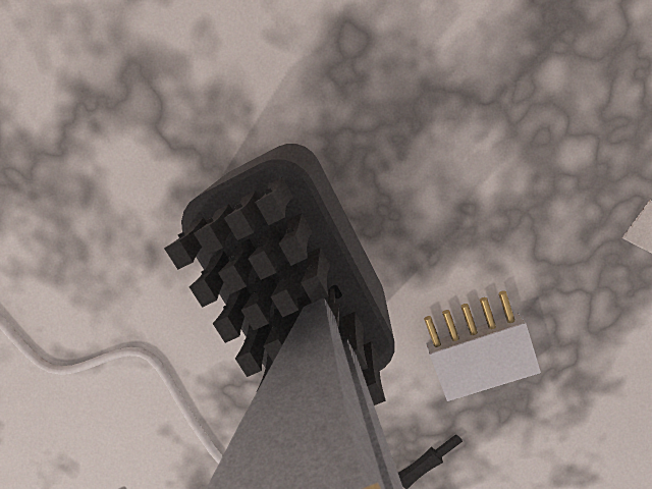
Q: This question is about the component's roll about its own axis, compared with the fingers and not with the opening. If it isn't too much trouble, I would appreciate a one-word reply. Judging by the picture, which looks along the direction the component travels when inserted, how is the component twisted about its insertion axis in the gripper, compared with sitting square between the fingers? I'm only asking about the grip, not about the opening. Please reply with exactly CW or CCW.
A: CW

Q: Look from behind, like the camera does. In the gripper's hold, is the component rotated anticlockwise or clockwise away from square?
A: It's rotated clockwise by 28 degrees.

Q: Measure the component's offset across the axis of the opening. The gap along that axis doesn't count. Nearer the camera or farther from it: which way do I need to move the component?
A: Nearer the camera.

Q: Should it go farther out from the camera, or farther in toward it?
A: Farther in toward the camera, 0.9 mm.

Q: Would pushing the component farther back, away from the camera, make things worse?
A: Yes

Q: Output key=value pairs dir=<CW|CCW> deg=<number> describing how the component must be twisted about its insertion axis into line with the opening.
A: dir=CCW deg=28

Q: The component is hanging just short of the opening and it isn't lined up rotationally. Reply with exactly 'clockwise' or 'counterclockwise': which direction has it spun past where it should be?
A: clockwise

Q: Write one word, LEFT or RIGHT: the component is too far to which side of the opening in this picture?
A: LEFT
